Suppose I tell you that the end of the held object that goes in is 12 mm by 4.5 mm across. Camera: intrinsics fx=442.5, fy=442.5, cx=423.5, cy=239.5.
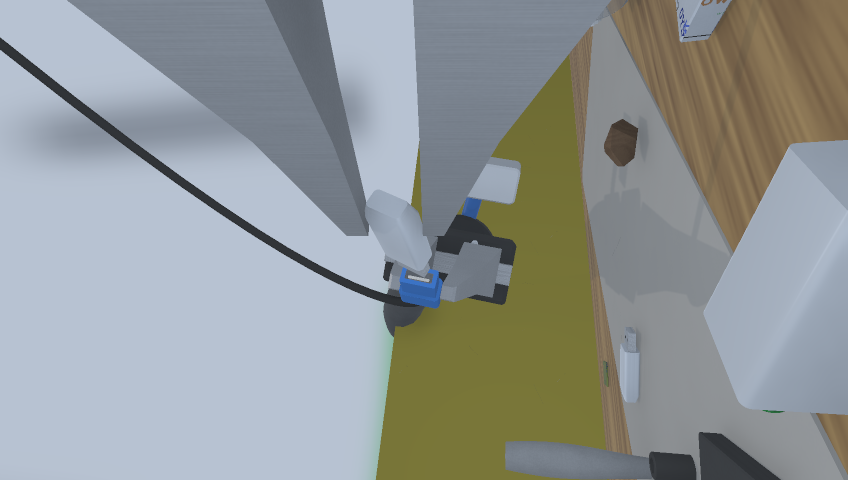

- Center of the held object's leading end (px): [414, 266]
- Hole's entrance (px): [419, 276]
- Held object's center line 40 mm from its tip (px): [391, 214]
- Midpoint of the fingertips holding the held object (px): [395, 226]
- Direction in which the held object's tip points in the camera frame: [0.16, 0.45, 0.88]
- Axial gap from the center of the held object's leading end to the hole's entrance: 23.7 mm
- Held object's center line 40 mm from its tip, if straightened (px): [405, 216]
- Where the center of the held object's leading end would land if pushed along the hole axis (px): [418, 287]

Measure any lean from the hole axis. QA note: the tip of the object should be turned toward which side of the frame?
Left

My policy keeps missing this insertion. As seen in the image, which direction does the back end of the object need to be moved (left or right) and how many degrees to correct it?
Right, 6 degrees

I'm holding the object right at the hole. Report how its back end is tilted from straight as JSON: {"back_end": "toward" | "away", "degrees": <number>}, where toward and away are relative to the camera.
{"back_end": "away", "degrees": 2}

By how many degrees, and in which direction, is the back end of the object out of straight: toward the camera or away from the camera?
2°, away from the camera

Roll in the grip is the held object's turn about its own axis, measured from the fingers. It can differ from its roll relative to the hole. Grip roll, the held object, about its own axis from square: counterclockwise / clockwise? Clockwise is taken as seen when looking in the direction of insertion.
Clockwise

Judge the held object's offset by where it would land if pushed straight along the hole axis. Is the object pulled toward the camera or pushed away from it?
pulled

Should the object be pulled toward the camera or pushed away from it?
pushed

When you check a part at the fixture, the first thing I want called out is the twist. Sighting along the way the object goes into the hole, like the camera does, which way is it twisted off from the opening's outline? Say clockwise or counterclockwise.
clockwise
